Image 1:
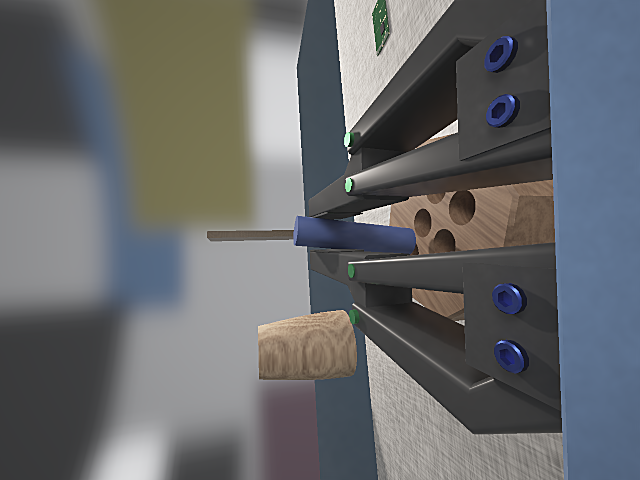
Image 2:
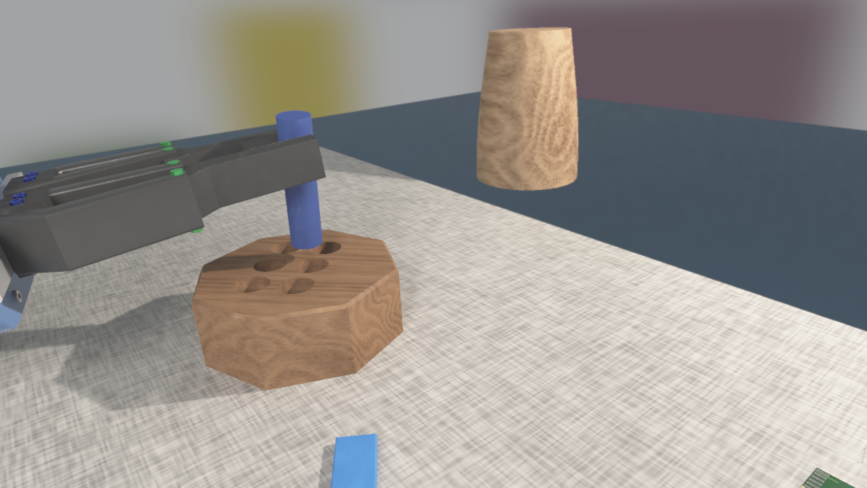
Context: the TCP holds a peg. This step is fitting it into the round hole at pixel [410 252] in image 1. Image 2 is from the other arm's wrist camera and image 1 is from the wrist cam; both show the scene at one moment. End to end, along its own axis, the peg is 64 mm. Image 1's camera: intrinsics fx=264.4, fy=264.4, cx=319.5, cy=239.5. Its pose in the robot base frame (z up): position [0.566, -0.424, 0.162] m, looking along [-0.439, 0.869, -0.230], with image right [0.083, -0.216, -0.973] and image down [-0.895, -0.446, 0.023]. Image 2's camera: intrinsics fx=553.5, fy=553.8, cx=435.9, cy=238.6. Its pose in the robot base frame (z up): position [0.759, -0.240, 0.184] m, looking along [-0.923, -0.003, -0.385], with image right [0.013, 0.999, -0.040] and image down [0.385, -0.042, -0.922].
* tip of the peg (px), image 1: (408, 241)
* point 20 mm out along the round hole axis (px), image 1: (380, 253)
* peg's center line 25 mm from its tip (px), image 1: (366, 237)
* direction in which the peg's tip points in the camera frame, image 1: [0.97, 0.09, 0.22]
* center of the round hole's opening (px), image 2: (325, 247)
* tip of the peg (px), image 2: (306, 241)
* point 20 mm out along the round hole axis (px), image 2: (321, 211)
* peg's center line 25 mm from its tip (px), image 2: (301, 195)
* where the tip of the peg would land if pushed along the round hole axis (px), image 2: (309, 257)
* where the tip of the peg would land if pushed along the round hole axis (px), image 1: (421, 241)
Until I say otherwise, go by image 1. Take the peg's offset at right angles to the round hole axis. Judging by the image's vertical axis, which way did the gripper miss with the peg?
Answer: Up
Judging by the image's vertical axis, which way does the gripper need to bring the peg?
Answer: Down
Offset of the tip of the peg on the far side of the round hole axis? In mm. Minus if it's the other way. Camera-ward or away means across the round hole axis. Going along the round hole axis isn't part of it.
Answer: -11
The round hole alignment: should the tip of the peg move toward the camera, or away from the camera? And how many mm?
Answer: away, 11 mm
